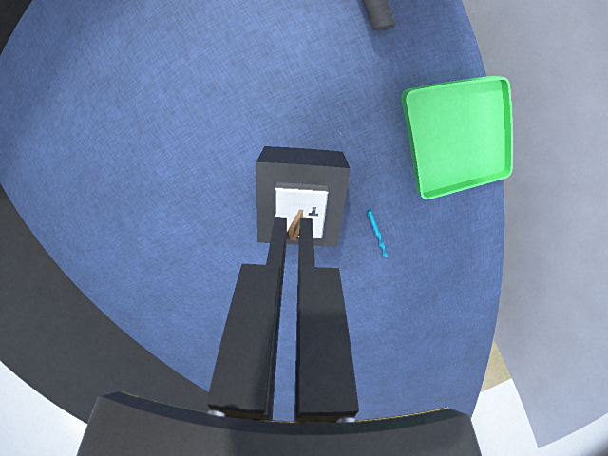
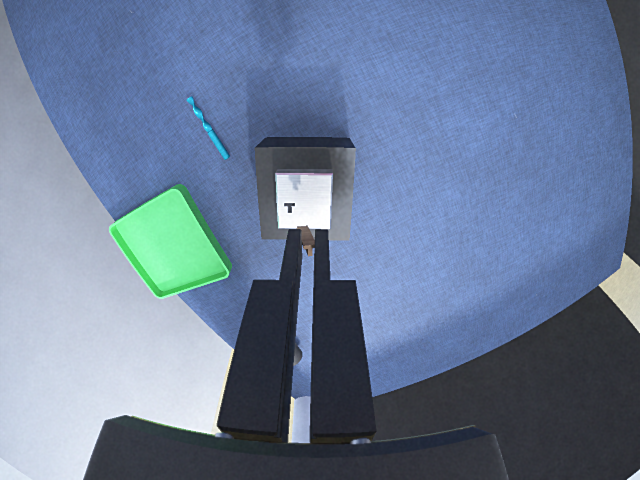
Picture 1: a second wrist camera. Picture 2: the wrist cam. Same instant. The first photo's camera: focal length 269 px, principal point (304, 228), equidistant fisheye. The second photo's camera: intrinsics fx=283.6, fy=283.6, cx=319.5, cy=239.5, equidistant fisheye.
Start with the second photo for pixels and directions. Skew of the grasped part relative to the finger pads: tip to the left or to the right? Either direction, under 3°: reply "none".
Left
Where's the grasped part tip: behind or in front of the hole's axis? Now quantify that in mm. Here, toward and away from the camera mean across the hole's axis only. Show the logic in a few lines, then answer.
The second photo: tip at (302, 230), hole at (289, 207)
The first photo: tip at (301, 214), hole at (313, 211)
Let g be the gap along the axis, d the offset away from the second photo's camera, and s the offset to the right in the second photo
s ≈ 11.7 mm
In the second photo it looks 13.2 mm out along the axis: 0.41 g + 0.91 d - 0.06 s = 13.2
In the first photo it looks 1.3 mm out along the axis: 0.49 g - 0.83 d - 0.27 s = 1.3
Solving: g = 19.8 mm, d = 6.3 mm
=> 6.3 mm behind
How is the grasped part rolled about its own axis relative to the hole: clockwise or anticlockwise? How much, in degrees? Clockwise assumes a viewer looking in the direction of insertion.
1° anticlockwise
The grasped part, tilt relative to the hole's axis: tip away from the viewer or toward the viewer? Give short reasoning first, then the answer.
Tip at (302, 230)
20 mm back along its center line: (308, 245)
If it were straight, that would be at (300, 245)
The difference has a component of 1.5 px toward the viewer
At about 1.37 px/mm, that's 1.5 / 1.37 = 1.1 mm
Its back end leans asin(1.1 / 20) = 3° that way, so its tip points away from the viewer
=> Away
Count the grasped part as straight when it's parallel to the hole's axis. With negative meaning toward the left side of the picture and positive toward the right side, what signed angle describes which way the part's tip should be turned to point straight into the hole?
+13°
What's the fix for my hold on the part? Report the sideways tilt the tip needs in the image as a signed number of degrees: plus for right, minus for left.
13°
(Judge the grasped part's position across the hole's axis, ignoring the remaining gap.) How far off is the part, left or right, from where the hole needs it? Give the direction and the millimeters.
11.7 mm right
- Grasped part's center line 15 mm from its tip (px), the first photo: (295, 225)
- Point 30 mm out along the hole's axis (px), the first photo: (315, 232)
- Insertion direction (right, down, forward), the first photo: [0.00, -0.54, 0.84]
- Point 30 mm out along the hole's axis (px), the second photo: (285, 226)
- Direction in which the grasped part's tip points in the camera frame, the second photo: [-0.23, -0.48, 0.85]
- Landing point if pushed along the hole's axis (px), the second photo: (303, 218)
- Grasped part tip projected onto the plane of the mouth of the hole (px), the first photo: (301, 201)
